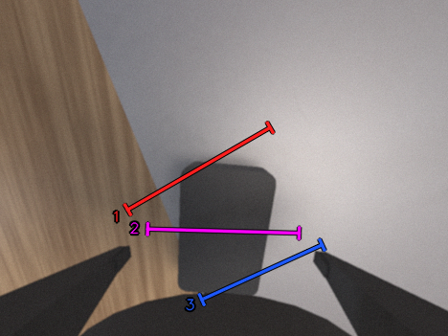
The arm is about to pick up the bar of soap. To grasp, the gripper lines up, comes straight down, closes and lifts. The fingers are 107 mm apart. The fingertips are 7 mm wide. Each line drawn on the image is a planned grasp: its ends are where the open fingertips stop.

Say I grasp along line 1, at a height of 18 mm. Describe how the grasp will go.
It slips out as the fingers close.
